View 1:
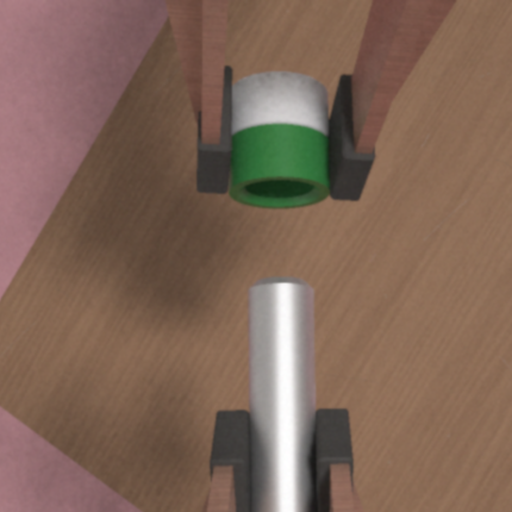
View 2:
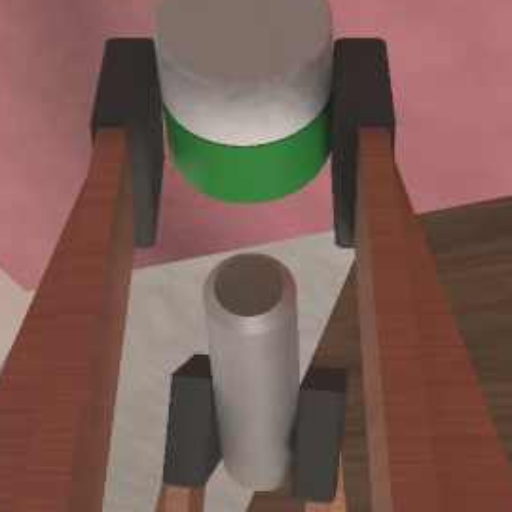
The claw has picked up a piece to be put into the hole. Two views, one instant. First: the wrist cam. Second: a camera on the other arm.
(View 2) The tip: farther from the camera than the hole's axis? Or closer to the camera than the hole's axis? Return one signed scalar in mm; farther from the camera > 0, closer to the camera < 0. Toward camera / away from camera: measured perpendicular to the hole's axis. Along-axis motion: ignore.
-9.6
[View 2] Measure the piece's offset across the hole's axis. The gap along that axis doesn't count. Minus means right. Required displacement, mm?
-1.7 mm
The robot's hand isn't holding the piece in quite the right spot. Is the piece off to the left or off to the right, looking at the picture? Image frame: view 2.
It's off to the left.
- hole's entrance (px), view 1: (279, 193)
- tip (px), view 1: (280, 281)
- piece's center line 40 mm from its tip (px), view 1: (283, 470)
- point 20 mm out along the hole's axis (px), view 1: (280, 279)
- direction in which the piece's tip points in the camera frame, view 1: [-0.02, -0.99, 0.12]
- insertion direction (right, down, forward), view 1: [-0.02, -0.99, 0.12]
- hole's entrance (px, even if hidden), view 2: (250, 136)
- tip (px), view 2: (249, 285)
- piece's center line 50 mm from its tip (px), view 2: (261, 446)
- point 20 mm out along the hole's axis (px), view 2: (255, 220)
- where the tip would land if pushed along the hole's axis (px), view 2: (241, 192)
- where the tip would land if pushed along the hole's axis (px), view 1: (279, 179)
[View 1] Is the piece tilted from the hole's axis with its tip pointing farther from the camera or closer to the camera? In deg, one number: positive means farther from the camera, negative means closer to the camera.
-0.1
